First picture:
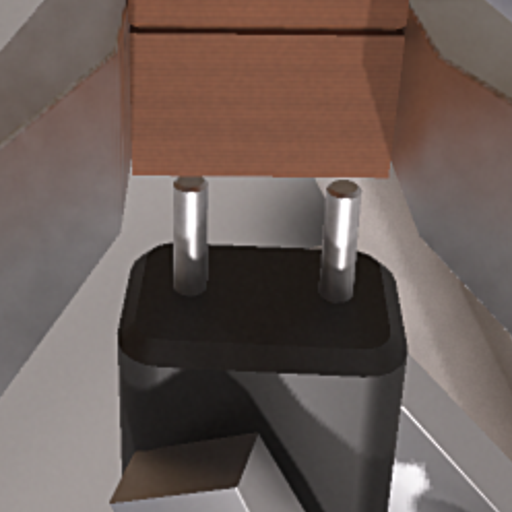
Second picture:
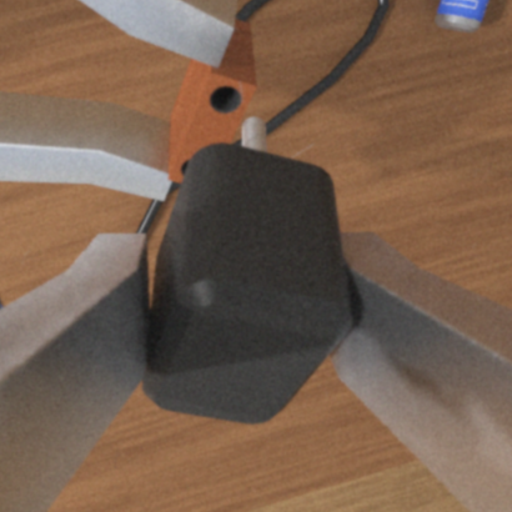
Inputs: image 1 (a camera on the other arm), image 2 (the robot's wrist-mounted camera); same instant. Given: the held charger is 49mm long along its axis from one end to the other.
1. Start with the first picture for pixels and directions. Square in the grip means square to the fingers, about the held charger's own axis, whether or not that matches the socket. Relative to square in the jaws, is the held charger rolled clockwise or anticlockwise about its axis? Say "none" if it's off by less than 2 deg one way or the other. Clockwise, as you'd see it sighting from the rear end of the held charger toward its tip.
clockwise
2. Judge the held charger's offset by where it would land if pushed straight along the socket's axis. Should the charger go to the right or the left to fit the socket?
It should go to the left.
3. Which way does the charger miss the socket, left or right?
right
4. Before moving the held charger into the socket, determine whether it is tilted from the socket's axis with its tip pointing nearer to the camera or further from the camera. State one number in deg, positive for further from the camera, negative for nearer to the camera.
2.9
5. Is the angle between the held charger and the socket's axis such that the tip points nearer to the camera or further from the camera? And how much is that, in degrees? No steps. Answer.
2.9 deg further
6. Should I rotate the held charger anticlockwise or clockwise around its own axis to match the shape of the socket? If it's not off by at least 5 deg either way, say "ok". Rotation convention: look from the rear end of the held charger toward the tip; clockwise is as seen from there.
ok
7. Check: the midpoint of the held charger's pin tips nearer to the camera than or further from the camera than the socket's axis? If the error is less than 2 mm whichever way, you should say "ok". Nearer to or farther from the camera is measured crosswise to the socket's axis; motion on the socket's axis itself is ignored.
further
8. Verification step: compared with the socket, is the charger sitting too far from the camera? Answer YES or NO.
YES
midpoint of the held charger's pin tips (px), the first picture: [267, 183]
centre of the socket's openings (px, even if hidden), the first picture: [258, 153]
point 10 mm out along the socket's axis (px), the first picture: [255, 224]
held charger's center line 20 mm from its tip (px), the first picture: [261, 313]
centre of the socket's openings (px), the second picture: [209, 136]
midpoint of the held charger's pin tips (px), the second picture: [238, 162]
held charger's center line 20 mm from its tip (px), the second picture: [238, 234]
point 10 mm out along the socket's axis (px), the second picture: [210, 168]
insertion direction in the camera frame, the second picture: [-0.01, -0.80, 0.60]
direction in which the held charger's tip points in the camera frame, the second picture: [0.04, -0.79, 0.61]
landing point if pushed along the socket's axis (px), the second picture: [236, 137]
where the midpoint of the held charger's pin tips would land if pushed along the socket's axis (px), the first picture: [269, 129]
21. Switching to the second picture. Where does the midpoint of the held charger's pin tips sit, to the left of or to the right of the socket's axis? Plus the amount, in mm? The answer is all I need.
5.7 mm right
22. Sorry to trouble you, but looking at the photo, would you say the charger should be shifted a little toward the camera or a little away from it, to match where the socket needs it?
toward
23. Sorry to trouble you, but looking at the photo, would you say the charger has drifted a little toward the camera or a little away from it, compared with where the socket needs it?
away
